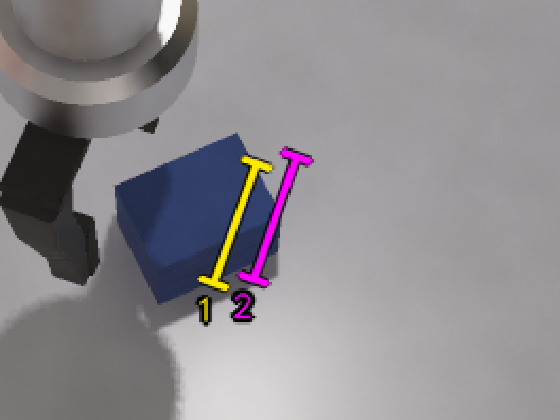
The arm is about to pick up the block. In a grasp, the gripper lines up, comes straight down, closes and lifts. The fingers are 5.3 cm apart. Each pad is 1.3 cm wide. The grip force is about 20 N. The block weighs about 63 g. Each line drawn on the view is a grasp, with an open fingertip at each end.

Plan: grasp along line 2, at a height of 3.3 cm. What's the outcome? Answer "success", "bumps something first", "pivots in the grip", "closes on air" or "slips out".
slips out
